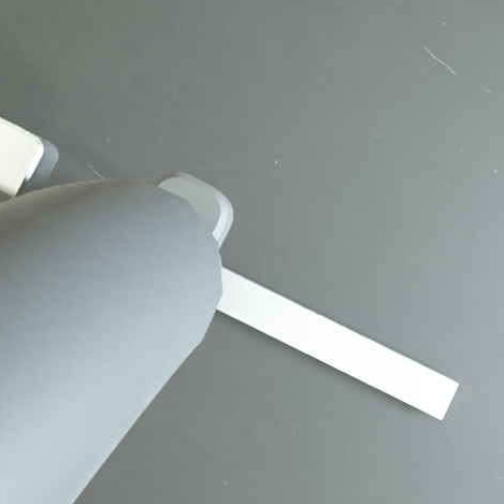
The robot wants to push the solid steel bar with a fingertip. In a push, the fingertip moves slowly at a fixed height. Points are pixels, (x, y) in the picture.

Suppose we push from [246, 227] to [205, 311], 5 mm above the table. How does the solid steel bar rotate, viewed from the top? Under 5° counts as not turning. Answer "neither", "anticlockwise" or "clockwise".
anticlockwise
